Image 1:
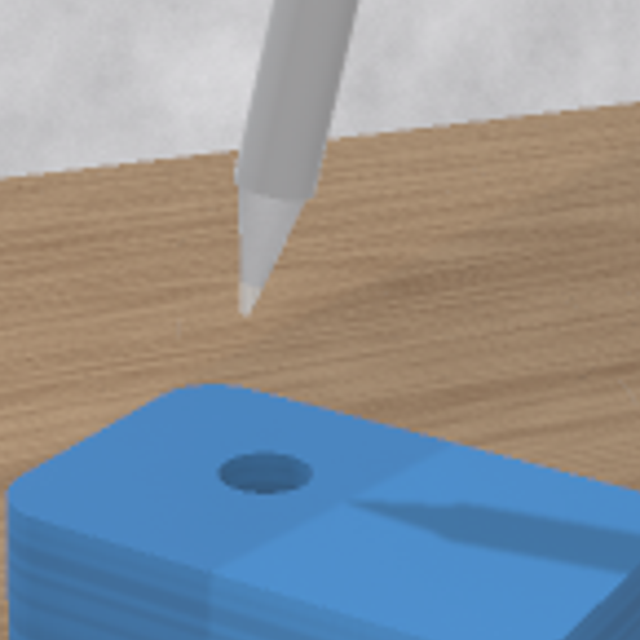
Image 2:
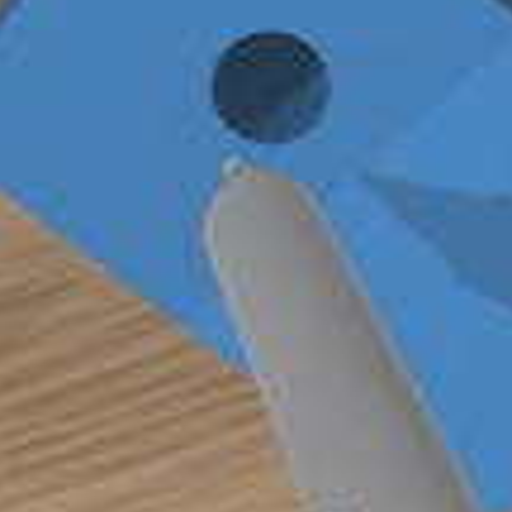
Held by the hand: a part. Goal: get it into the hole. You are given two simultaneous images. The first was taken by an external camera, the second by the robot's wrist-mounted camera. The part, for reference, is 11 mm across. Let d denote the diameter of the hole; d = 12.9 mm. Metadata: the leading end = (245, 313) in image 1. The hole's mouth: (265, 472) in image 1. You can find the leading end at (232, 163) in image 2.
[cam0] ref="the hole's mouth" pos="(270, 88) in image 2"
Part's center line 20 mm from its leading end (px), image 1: (277, 172)
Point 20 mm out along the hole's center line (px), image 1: (268, 335)
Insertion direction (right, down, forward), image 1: [-0.04, 0.96, 0.29]
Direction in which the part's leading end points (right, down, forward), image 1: [-0.23, 0.94, 0.24]
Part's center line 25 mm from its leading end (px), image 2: (275, 256)
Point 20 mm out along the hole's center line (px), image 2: (265, 151)
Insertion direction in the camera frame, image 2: [0.00, -0.30, 0.95]
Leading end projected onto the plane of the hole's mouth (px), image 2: (241, 89)
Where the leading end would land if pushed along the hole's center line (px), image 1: (242, 474)
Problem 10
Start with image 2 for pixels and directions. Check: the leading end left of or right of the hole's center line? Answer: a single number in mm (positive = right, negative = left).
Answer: -3
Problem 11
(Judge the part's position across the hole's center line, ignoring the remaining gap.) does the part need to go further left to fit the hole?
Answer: no
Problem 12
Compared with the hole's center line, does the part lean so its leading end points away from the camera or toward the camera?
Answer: Away
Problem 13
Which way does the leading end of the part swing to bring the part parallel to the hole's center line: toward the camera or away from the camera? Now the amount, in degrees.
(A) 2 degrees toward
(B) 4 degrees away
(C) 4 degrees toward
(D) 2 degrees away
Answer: A
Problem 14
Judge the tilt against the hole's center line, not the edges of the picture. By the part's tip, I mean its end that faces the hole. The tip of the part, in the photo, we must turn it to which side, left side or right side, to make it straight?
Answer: right
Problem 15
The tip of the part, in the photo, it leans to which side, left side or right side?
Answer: left
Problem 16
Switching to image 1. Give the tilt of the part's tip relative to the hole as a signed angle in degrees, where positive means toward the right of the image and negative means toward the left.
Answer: -11°
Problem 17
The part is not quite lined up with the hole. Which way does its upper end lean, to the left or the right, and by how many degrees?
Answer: To the right, 11°
